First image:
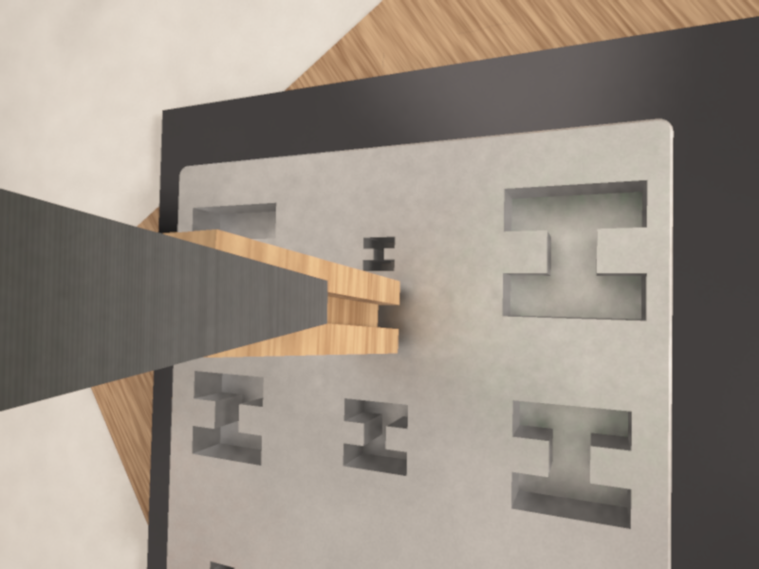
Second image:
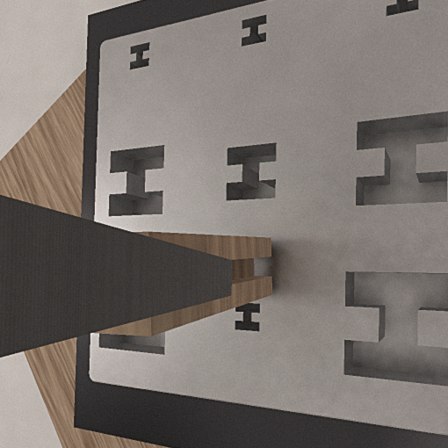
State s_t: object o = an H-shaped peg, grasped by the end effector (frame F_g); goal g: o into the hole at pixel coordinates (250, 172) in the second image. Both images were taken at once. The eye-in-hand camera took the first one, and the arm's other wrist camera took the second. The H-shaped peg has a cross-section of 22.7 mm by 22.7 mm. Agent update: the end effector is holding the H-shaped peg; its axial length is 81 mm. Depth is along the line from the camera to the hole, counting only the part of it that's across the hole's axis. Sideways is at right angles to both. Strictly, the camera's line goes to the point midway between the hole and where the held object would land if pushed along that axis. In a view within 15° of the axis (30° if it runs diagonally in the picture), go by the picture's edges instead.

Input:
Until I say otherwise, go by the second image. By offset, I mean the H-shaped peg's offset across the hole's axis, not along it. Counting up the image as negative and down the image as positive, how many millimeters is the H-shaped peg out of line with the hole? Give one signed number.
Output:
+38 mm
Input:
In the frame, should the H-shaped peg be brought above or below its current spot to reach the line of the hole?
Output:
Above
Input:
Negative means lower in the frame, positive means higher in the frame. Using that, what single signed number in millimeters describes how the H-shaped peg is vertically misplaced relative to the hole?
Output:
-38 mm
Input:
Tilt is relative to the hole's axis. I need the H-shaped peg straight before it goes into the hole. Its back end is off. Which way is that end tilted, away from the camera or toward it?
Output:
Toward the camera.
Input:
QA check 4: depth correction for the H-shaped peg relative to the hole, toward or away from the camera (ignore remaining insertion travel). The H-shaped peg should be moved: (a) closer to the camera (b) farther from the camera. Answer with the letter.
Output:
b
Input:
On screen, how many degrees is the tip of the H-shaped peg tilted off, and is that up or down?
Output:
3.0°, up
